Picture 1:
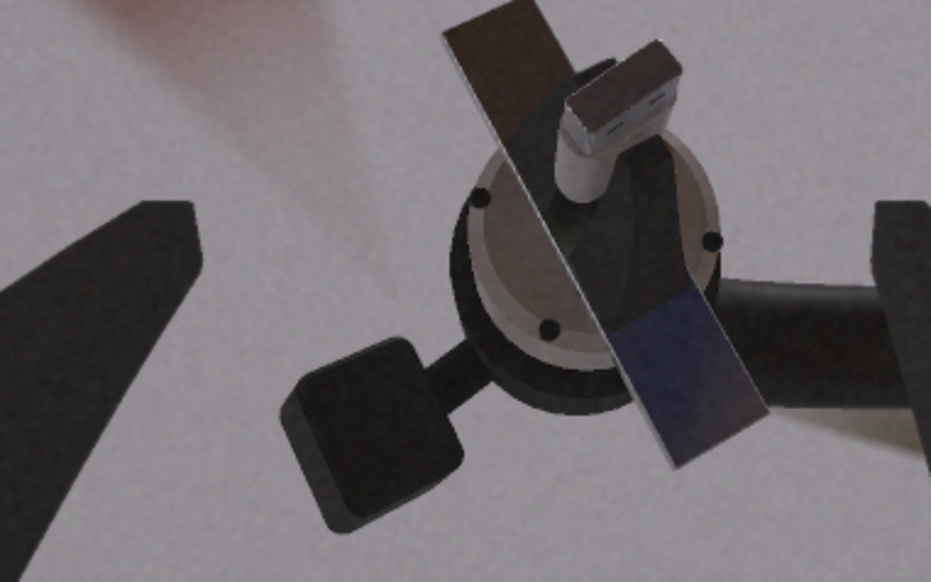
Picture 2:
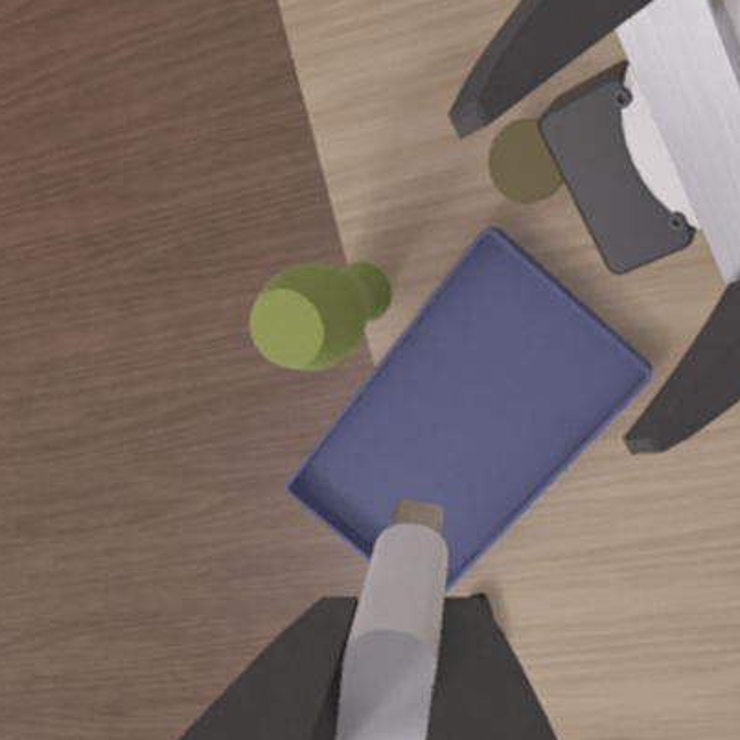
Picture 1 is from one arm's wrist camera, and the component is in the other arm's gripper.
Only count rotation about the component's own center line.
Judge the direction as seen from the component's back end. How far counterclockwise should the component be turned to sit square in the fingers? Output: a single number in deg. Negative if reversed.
9

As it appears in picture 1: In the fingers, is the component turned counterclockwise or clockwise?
counterclockwise

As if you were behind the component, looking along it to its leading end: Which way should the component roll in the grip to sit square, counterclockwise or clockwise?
counterclockwise
